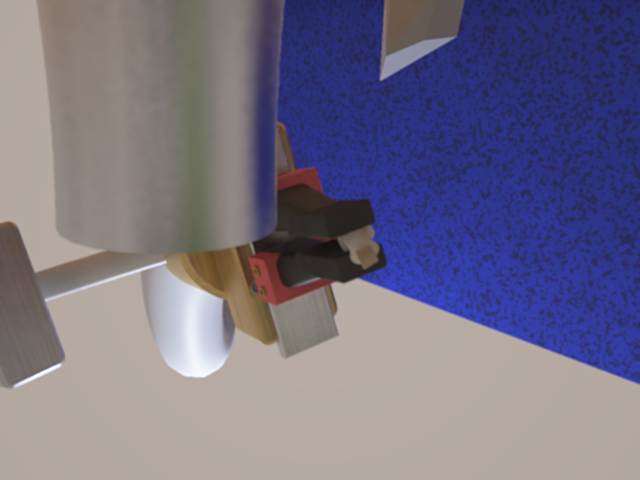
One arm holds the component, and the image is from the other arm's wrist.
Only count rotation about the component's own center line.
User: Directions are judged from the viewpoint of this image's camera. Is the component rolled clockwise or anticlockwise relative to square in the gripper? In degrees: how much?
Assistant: anticlockwise, 14.0°
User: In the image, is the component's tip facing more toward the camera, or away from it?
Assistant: toward
